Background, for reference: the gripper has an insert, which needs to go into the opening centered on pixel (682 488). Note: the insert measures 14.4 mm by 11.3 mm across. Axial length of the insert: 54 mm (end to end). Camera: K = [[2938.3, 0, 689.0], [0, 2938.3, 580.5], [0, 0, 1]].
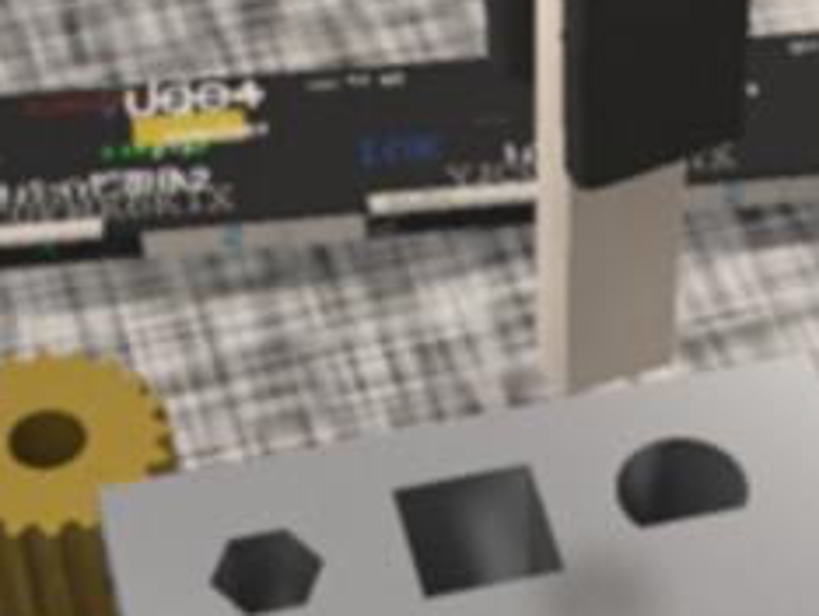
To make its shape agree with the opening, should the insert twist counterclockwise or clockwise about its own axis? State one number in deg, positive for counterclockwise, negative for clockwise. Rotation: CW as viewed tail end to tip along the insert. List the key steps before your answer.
Across its tip, its midline runs from (541, 368) to (669, 333)
Matched to the opening, that would run from (539, 364) to (671, 337)
So it's rolled about 5° counterclockwise
Answer: -5
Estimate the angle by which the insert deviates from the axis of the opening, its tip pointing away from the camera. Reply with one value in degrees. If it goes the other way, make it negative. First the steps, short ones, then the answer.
Tip at (605, 351)
20 mm back along its center line: (609, 221)
If it were straight, that would be at (610, 215)
The difference has a component of 5.8 px closer to the camera
At about 7.25 px/mm, that's 5.8 / 7.25 = 0.8 mm
Its tail end leans asin(0.8 / 20) = 2° that way, so its tip points farther from the camera
Answer: 2
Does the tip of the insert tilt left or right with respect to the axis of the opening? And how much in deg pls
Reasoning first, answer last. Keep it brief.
Tip at (605, 351)
20 mm back along its center line: (609, 221)
If it were straight, that would be at (610, 215)
The difference has a component of 0.3 px left
At about 10.09 px/mm, that's 0.3 / 10.09 = 0.0 mm
Its tail end leans asin(0.0 / 20) = 0° that way
Answer: 0°
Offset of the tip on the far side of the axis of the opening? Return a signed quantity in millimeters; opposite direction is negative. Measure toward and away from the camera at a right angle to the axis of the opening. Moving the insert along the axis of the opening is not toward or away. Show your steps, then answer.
Tip at (605, 351), opening at (682, 488)
Gap along the axis ≈ 21.5 mm
Pushed straight in, it lands at (601, 481)
Its miss has a component of 3.2 px farther from the camera
Scale that way ≈ 7.01 px/mm
Offset = 3.2 / 7.01 = 0.5 mm
Answer: 0.5
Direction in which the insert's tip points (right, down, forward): [-0.04, 0.58, 0.82]
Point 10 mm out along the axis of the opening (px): (686, 429)
